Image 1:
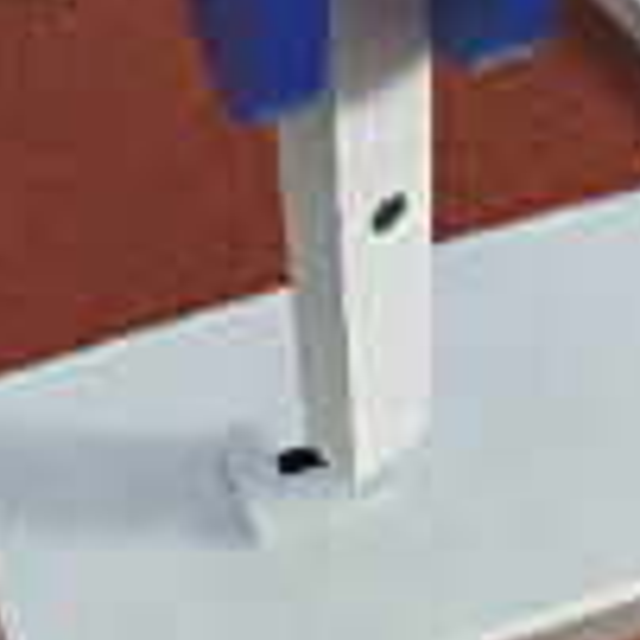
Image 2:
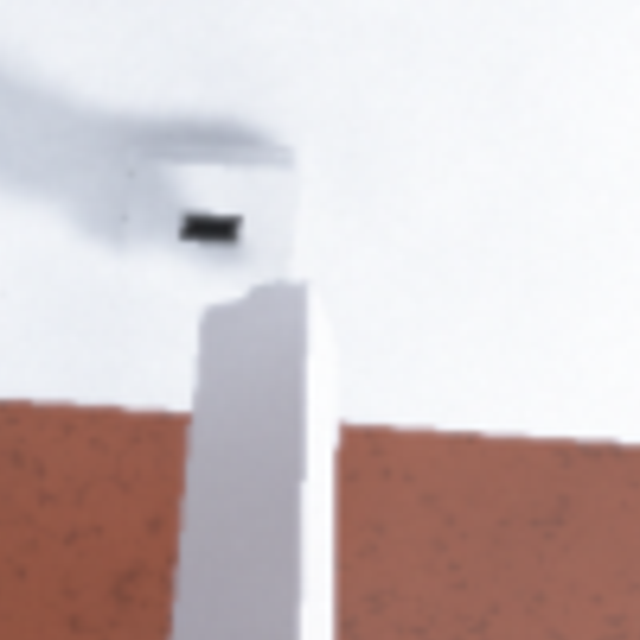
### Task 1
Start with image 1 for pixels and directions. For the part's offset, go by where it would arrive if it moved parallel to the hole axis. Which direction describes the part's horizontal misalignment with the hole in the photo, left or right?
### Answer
Right

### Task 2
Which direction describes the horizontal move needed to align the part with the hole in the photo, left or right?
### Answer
Left

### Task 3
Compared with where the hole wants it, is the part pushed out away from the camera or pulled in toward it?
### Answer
Pulled in
